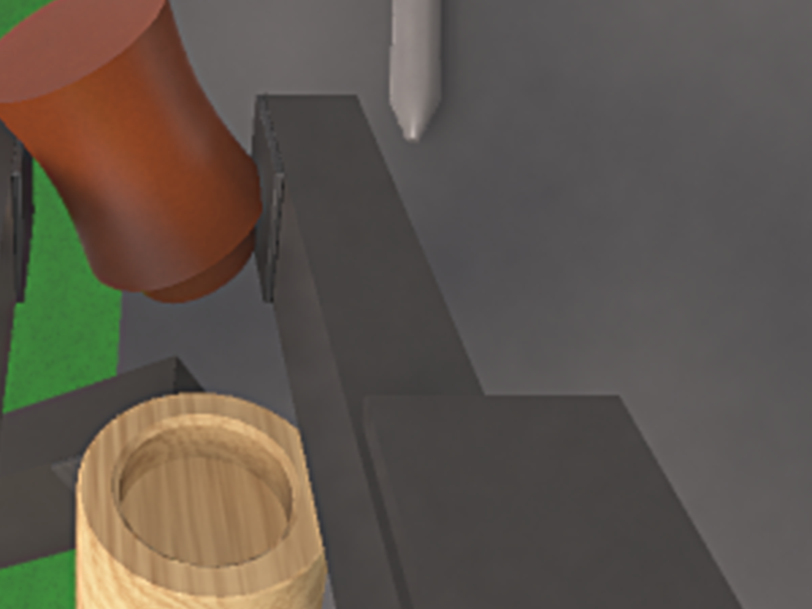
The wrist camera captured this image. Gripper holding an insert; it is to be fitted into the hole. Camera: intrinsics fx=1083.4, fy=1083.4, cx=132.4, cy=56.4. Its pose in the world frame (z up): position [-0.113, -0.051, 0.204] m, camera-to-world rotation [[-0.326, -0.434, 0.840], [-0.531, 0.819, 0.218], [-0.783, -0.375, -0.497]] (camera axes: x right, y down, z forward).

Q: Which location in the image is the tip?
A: (197, 255)
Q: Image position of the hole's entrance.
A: (205, 484)
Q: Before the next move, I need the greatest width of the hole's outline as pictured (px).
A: 175 px
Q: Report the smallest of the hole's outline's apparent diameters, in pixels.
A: 139 px
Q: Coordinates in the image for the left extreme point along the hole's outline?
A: (119, 476)
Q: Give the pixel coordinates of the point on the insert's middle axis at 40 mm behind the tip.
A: (71, 39)
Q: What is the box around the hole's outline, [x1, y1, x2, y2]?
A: [119, 419, 293, 560]
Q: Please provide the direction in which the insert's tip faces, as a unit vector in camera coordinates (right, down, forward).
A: [0.44, 0.79, 0.41]
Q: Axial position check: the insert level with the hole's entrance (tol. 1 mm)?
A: No
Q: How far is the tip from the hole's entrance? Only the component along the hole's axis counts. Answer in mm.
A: 16 mm
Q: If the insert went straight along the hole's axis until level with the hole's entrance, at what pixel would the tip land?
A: (192, 337)
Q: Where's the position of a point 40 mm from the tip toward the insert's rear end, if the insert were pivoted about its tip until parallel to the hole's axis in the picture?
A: (211, 10)
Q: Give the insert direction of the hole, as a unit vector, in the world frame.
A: [0.00, 0.84, -0.54]
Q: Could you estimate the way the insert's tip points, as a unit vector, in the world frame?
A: [-0.14, 0.51, -0.85]
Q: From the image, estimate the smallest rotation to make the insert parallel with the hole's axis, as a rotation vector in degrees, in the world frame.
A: [26, -5, -7]
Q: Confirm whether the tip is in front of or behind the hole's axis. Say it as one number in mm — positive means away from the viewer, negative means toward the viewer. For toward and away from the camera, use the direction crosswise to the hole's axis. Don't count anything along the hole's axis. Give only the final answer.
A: +28
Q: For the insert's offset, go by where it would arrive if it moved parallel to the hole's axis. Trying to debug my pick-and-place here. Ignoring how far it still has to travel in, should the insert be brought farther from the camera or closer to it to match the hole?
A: Closer
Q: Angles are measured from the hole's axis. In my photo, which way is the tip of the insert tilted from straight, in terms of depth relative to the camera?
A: Away from the camera
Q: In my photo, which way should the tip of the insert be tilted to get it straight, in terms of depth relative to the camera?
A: Toward the camera
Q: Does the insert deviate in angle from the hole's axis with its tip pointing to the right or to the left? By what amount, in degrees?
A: Right, 27°
